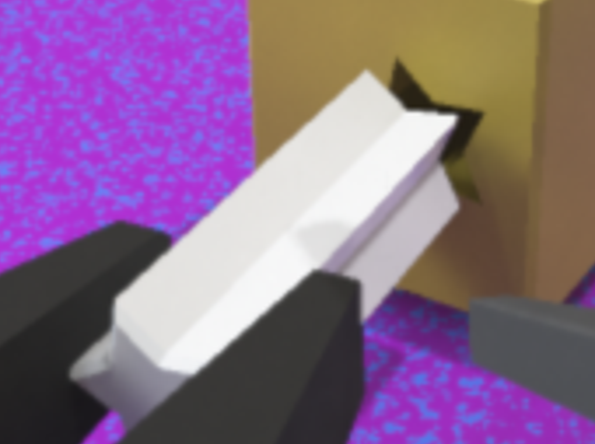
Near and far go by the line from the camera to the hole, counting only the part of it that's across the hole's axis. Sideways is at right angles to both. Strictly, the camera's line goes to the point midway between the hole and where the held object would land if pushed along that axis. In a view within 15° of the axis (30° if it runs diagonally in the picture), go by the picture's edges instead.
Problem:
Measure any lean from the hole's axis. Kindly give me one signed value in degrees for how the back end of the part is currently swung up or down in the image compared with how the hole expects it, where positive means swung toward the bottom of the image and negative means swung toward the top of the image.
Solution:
+4°
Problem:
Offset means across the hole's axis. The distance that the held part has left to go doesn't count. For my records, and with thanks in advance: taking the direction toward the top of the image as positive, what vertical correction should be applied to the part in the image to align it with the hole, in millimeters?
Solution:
-1.5 mm
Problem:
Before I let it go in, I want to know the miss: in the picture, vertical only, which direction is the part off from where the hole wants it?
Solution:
Up
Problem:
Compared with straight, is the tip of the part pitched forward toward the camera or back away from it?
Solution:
The tip is pitched back away from the camera.
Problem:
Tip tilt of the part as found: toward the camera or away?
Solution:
As found, the tip is tilted 3° away from the camera.
